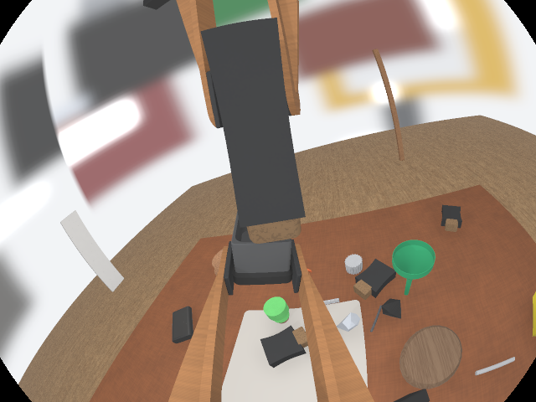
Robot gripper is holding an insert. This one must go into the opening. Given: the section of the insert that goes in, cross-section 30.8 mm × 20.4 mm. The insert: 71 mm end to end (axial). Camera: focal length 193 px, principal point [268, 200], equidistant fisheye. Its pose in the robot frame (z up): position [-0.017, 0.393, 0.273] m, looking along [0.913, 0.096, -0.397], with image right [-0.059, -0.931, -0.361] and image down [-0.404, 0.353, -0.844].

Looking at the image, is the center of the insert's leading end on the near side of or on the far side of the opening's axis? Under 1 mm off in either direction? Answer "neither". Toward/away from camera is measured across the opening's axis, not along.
near side

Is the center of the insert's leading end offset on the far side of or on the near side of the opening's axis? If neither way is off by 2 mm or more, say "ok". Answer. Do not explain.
near side

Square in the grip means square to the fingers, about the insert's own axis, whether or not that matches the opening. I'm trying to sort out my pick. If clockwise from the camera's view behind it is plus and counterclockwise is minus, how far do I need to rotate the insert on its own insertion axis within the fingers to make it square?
20°

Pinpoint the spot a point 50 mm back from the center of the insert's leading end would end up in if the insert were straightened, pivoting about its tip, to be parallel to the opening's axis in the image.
[273, 102]

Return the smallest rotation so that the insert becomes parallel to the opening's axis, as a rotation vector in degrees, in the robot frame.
[8, 0, 0]

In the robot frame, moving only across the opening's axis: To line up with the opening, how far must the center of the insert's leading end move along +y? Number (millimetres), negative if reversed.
5.4

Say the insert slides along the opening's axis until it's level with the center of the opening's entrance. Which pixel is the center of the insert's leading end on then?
[273, 225]

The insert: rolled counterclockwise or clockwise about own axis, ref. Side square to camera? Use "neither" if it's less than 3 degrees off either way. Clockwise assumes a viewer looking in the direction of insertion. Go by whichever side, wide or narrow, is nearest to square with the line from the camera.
neither

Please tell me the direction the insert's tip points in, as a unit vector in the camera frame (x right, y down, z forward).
[0.16, 0.90, 0.41]

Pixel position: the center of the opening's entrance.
[260, 221]

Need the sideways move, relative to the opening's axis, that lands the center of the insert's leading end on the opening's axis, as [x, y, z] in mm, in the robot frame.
[4.1, 5.4, 2.0]

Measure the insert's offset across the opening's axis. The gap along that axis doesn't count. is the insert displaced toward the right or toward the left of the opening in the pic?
toward the right

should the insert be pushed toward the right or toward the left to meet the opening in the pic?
toward the left

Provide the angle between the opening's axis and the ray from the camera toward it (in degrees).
60 degrees

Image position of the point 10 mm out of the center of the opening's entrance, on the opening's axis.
[260, 202]

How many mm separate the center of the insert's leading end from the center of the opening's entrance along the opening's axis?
2.0 mm

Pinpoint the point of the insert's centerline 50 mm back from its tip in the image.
[253, 104]

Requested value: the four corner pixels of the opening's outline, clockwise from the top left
[240, 207], [280, 206], [288, 240], [234, 242]

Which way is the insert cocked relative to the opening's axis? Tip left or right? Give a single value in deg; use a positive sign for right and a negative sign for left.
8

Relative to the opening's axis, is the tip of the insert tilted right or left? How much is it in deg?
right, 8 degrees

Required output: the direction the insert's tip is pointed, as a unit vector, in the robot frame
[0.00, 0.21, -0.98]

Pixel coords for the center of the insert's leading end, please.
[273, 221]

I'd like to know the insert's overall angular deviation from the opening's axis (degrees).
8 degrees
